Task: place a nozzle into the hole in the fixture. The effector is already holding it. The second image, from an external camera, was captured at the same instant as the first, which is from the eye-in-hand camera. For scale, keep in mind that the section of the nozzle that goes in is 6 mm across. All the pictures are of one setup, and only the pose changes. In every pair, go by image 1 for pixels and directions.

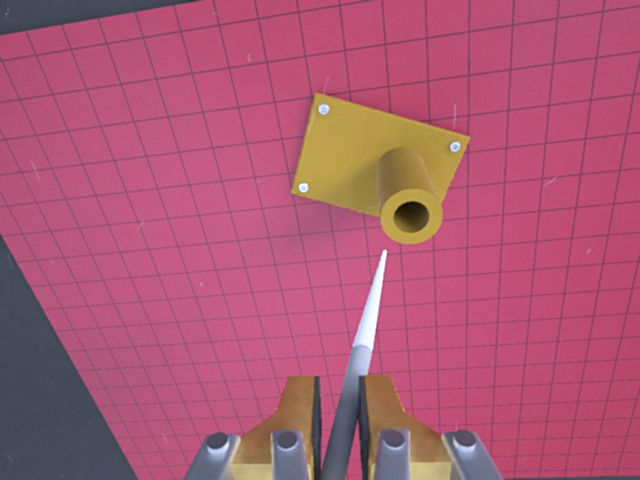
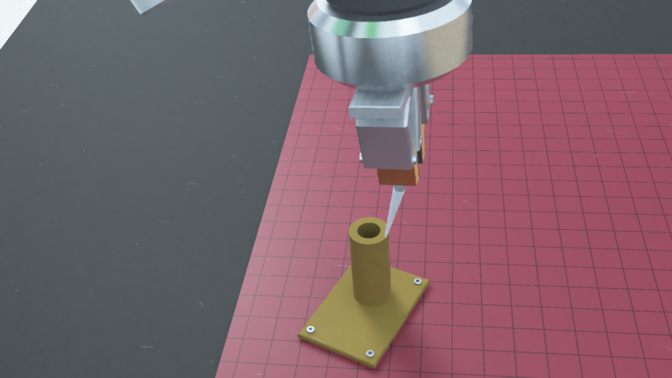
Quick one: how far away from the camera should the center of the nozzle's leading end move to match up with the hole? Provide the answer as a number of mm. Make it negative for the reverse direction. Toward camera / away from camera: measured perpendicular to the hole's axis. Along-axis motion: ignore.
-10

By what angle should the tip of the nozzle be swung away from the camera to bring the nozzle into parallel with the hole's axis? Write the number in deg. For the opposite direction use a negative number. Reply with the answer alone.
11

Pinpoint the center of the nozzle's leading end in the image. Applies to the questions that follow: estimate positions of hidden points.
x=384, y=251

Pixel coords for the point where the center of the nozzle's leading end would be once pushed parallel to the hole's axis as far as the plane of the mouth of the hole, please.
x=383, y=244

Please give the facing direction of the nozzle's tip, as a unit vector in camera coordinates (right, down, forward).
[0.25, -0.65, 0.71]

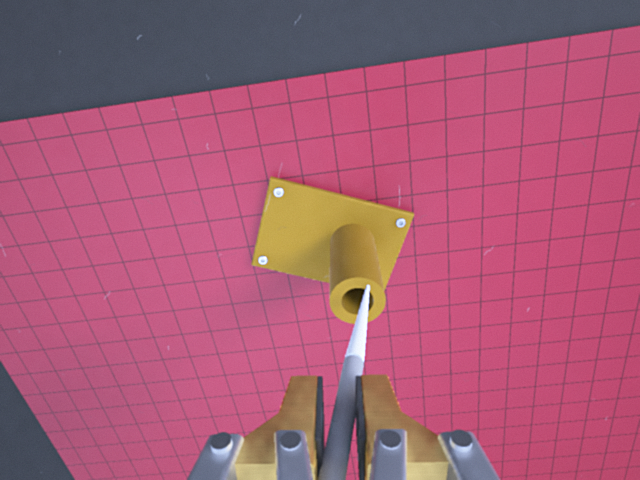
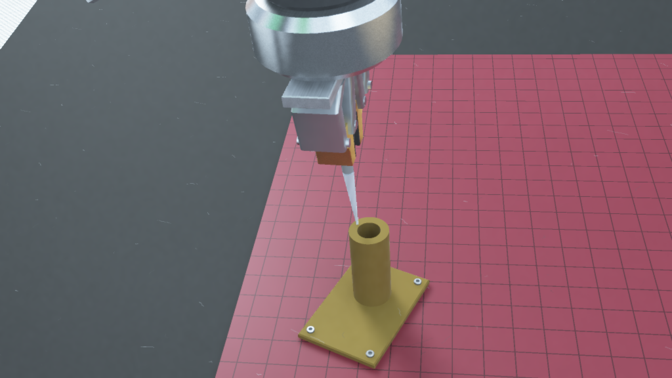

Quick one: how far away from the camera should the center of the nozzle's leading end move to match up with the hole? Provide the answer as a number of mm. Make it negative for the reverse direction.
7

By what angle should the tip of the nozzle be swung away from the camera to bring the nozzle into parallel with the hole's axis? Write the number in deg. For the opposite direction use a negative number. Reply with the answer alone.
-2

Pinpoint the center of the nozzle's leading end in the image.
x=368, y=286

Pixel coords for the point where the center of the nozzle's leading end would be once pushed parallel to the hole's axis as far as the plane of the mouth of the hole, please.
x=368, y=285

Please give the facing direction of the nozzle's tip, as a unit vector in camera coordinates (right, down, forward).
[0.18, -0.43, 0.88]

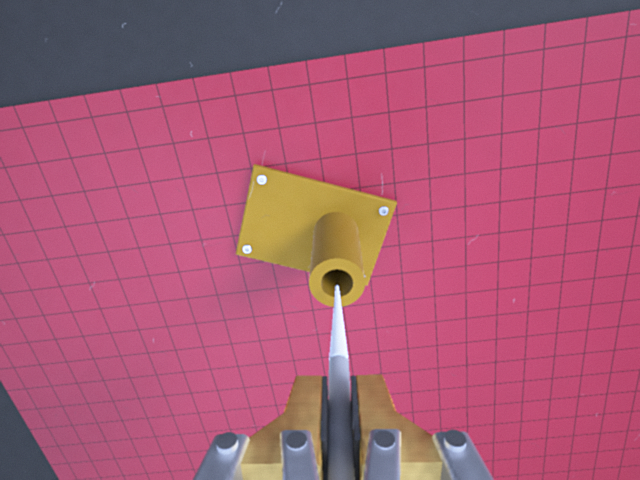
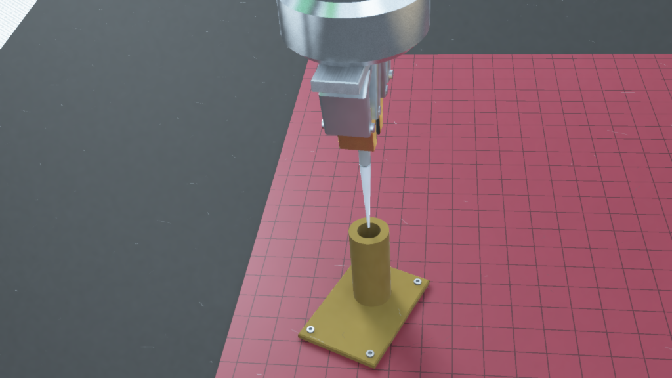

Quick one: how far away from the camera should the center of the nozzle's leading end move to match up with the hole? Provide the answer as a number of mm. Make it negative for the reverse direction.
0

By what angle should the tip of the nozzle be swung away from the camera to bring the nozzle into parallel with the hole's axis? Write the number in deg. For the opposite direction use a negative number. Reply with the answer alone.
0

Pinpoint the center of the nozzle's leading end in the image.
x=337, y=286

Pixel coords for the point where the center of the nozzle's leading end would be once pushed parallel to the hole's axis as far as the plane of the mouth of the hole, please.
x=337, y=283

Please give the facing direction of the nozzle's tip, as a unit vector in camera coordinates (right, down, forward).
[0.01, -0.42, 0.91]

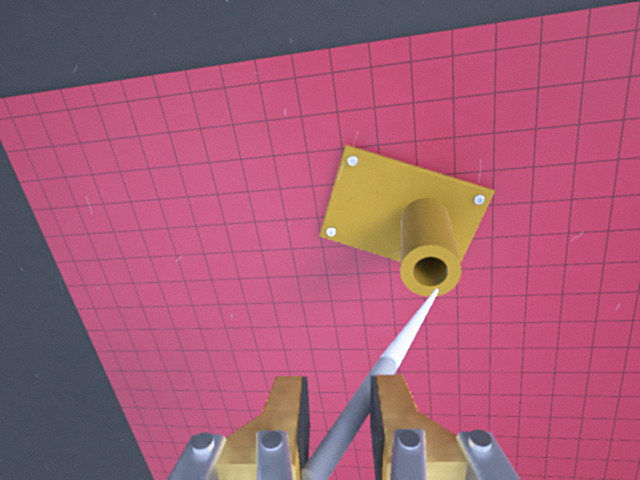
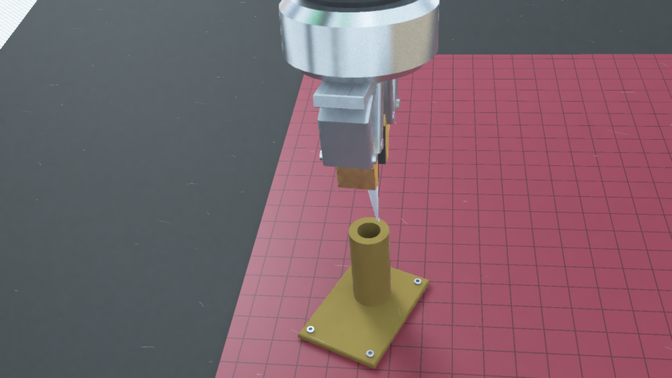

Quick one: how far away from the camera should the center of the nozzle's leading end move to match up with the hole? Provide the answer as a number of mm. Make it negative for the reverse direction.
-5

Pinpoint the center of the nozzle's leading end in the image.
x=436, y=290

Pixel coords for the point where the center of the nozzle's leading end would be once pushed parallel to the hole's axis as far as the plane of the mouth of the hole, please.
x=435, y=282

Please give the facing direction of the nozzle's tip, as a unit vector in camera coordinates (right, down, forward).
[0.52, -0.41, 0.74]

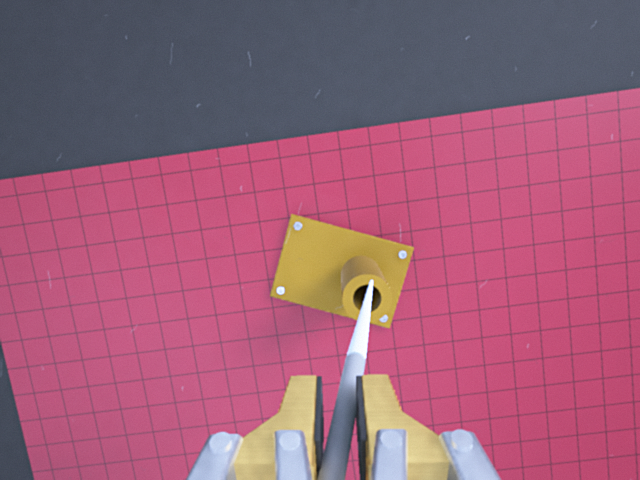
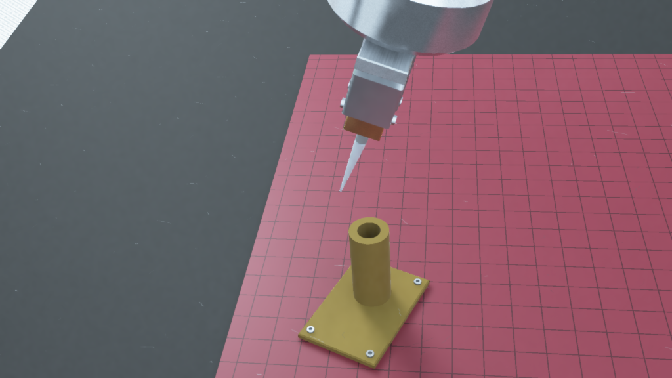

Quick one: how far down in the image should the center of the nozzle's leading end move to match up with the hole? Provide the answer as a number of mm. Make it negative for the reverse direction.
15

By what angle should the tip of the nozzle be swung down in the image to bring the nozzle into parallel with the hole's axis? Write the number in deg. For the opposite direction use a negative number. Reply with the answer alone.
20

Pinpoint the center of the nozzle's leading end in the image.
x=371, y=281

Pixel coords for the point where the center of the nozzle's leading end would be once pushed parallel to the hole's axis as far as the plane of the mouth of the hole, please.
x=366, y=267

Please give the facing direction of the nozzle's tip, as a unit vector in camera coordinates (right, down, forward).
[0.20, -0.46, 0.86]
